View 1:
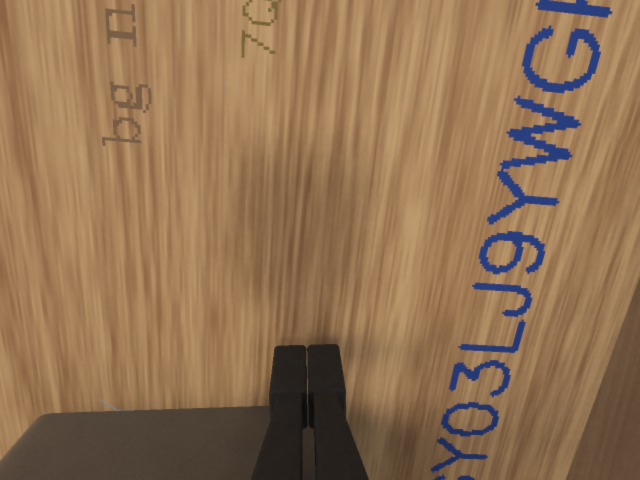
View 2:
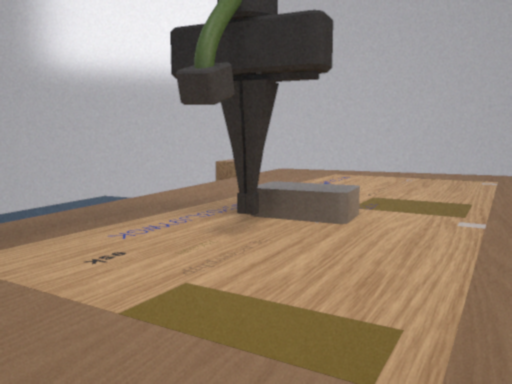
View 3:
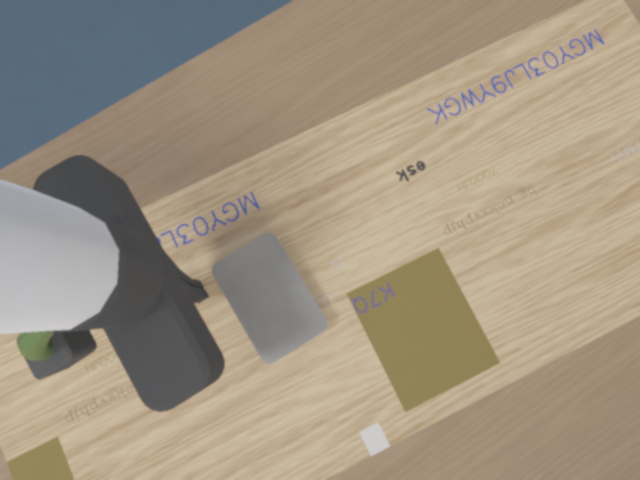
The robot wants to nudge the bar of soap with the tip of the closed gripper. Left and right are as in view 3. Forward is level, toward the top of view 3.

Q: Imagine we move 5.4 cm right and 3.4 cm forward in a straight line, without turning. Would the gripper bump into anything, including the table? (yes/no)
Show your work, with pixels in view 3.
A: Path of the gripper's tip: (199, 291) to (264, 251)
Height above the table: 0.7 cm to 0.7 cm
After 1.5 cm, a finger hits the bar of soap at (220, 280).
Answer: yes
